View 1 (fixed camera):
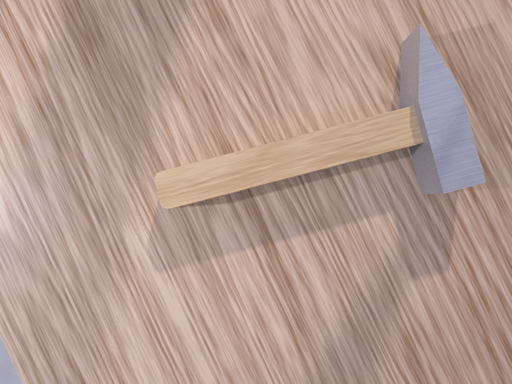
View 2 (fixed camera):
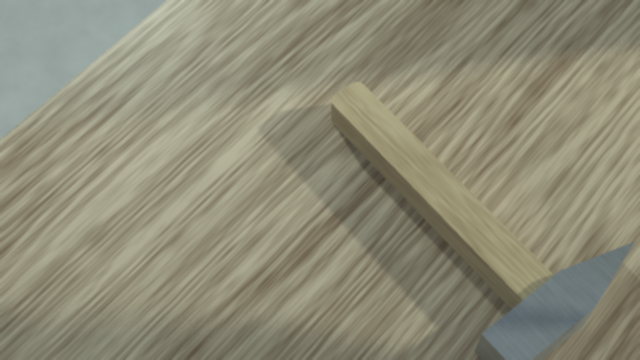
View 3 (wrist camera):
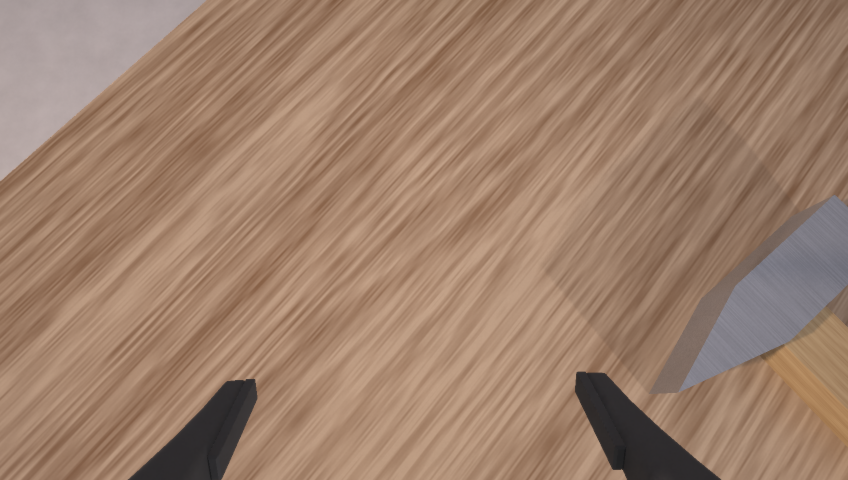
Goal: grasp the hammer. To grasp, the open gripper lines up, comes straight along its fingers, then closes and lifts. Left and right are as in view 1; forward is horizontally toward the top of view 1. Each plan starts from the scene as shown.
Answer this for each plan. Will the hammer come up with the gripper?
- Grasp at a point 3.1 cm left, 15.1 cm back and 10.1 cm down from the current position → No.
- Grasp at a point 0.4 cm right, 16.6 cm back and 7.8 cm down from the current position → No.
